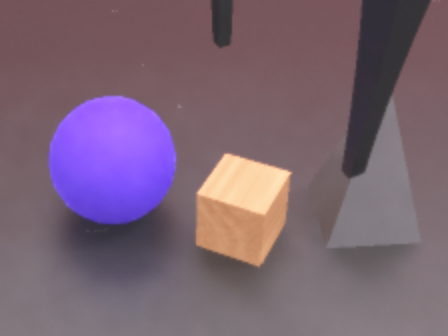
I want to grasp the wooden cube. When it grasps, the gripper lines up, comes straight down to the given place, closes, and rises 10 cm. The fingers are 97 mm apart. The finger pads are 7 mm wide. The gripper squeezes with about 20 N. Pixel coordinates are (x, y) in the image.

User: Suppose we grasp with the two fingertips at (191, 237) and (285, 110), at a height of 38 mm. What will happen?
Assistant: The fingers miss it, and close on air.
